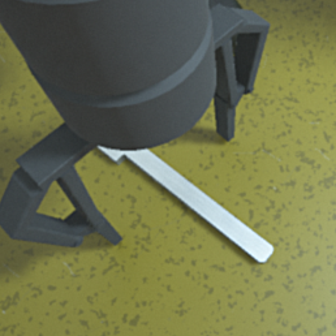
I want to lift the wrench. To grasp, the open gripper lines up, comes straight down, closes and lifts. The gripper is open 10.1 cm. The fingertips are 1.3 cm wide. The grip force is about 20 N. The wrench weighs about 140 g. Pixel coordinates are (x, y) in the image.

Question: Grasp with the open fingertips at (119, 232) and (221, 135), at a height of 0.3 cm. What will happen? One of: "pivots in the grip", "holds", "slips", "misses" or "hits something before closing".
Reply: holds
